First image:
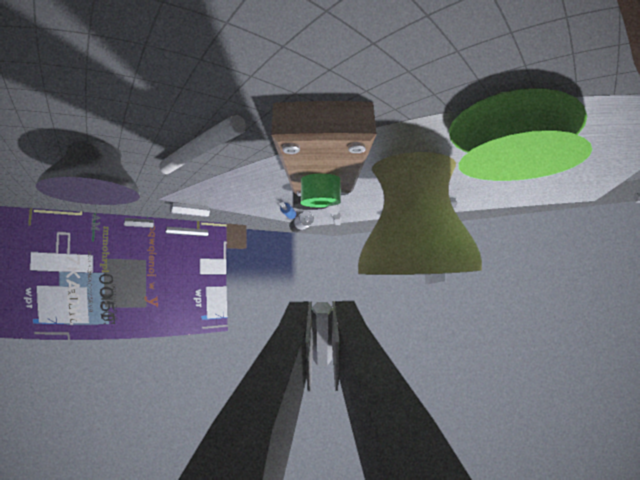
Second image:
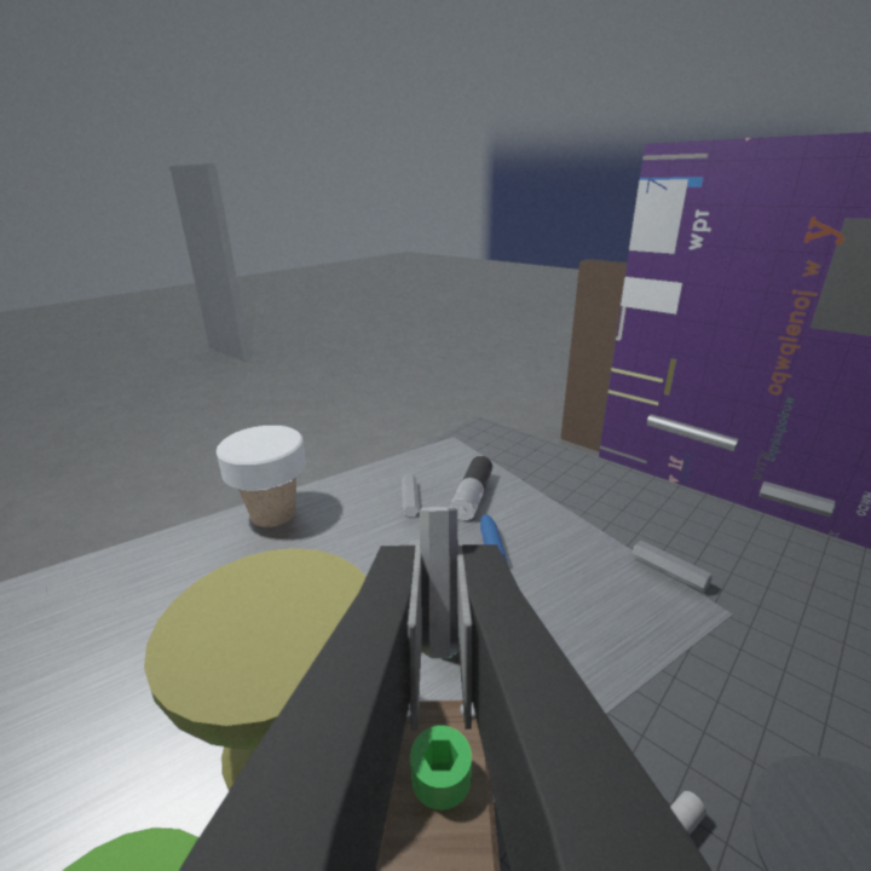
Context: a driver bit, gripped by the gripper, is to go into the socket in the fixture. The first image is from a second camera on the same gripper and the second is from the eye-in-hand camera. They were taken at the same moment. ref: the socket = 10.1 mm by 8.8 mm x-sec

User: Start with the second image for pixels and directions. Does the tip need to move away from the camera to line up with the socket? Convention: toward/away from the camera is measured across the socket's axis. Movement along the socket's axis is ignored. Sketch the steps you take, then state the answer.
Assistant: The second image: tip at (439, 653), socket at (440, 755)
The first image: tip at (322, 307), socket at (321, 202)
Let g be the gap along the axis, d the offset away from the second image's camera, and s the offset to the right in the second image
s ≈ 0.1 mm
In the second image it looks 20.5 mm out along the axis: 0.52 g + 0.86 d = 20.5
In the first image it looks 42.5 mm out along the axis: 0.98 g + 0.22 d = 42.5
Solving: g = 44.0 mm, d = -2.8 mm
Final answer: yes
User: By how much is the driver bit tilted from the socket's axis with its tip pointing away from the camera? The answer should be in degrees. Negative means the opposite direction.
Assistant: -32
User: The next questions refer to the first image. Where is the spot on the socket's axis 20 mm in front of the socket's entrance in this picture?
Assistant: (321, 249)
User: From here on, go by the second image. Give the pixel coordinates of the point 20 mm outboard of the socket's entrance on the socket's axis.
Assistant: (440, 708)
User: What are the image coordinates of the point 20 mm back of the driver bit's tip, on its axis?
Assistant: (439, 567)
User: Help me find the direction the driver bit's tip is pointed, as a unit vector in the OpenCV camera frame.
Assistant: [0.01, 1.00, -0.09]
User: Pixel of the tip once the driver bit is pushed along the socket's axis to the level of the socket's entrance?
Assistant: (441, 765)
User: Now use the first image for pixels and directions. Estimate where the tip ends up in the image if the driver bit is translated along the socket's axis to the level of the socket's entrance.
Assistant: (320, 201)
